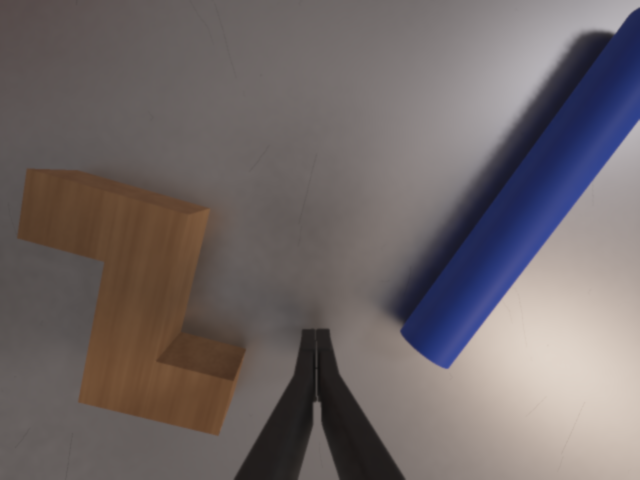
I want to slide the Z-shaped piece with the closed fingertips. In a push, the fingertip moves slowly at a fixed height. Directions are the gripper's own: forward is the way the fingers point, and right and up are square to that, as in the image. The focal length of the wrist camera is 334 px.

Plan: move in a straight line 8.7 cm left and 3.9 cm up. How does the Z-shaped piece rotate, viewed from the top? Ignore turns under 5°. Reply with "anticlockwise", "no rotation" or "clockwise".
anticlockwise
